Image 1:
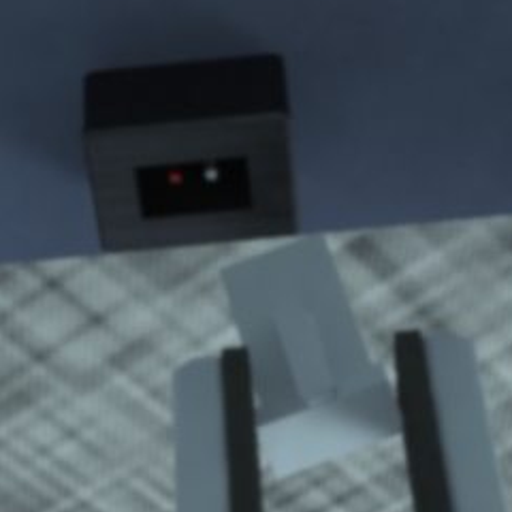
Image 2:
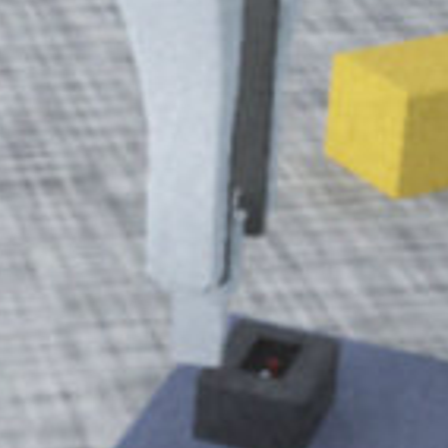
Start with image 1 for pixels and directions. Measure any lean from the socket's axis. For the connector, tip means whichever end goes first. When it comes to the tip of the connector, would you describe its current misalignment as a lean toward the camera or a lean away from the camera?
Away
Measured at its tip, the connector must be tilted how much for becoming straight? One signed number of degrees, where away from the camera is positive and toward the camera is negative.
-2°
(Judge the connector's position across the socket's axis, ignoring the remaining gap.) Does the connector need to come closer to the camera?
Yes.
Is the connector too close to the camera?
No.
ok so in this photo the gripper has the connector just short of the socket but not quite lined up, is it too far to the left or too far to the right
too far to the right
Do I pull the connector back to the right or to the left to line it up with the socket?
left
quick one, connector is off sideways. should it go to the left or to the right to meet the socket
to the left
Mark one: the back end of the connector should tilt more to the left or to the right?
left
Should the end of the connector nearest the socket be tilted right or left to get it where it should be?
right
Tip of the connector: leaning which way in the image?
Left
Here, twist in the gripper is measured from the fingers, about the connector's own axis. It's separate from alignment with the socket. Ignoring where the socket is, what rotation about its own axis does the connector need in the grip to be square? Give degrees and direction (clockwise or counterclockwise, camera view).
12° clockwise
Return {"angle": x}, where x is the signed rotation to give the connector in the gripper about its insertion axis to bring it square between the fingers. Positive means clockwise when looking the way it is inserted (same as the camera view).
{"angle": 12}
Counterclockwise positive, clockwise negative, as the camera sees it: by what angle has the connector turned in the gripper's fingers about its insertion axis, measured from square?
12°
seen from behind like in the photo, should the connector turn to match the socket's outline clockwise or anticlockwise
clockwise
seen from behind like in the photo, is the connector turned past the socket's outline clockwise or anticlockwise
anticlockwise
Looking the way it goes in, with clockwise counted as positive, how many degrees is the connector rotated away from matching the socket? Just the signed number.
-12
